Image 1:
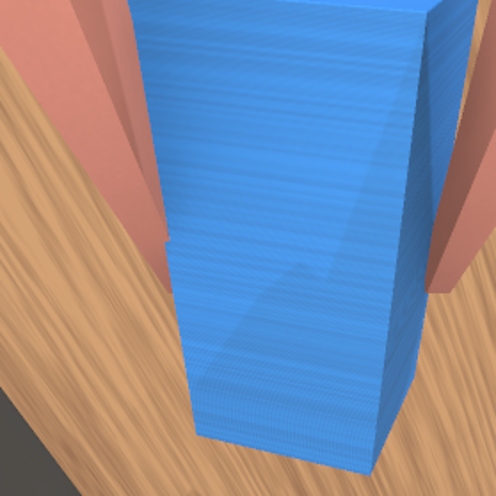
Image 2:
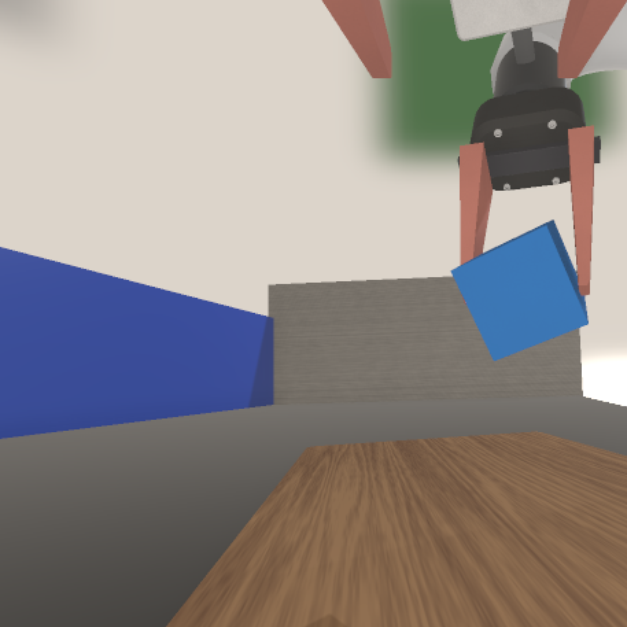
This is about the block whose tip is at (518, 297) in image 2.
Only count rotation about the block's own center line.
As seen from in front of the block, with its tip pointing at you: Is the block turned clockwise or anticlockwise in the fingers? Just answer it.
Anticlockwise

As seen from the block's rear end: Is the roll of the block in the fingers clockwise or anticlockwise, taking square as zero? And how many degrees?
Clockwise, 19.3°

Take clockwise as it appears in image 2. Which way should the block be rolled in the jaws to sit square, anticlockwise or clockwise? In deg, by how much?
Clockwise, 19.3°

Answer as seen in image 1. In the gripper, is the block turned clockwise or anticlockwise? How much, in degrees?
Clockwise, 19.3°
